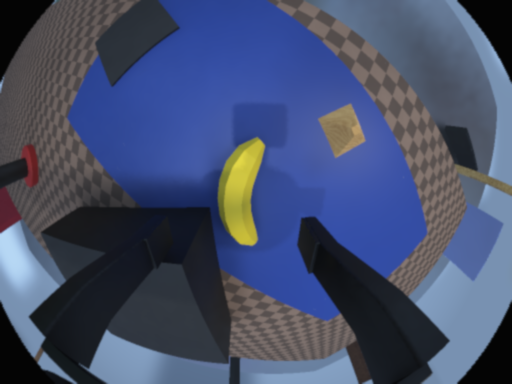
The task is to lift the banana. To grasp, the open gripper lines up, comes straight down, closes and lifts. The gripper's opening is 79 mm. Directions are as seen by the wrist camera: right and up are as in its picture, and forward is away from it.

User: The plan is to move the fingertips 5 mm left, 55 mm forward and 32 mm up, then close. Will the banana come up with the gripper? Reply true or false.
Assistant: true
